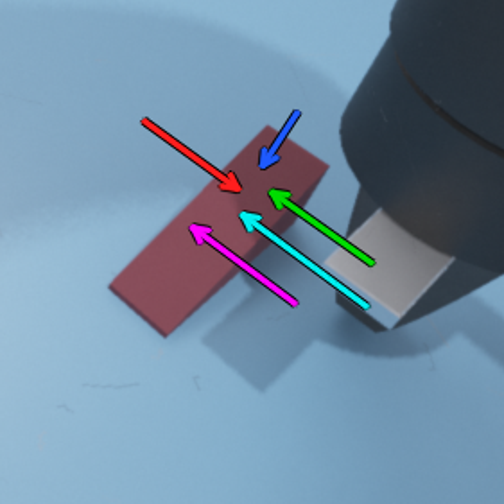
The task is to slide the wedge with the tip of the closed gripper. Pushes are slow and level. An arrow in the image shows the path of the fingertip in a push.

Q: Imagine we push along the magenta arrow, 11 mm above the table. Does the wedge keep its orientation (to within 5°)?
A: No
